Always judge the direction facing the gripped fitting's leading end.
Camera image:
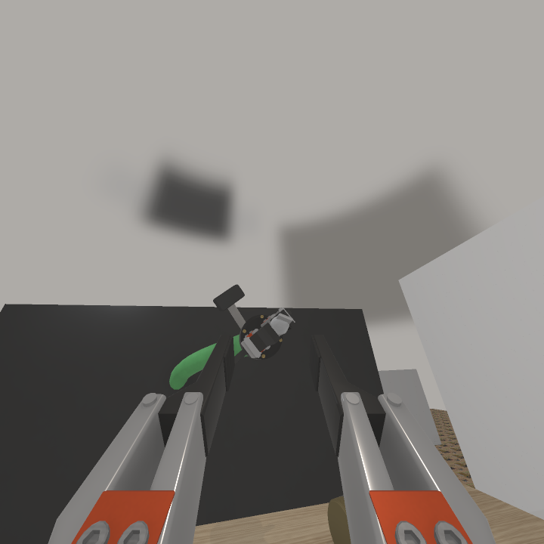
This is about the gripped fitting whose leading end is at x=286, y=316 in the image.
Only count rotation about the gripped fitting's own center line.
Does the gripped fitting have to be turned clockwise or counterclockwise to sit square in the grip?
Clockwise
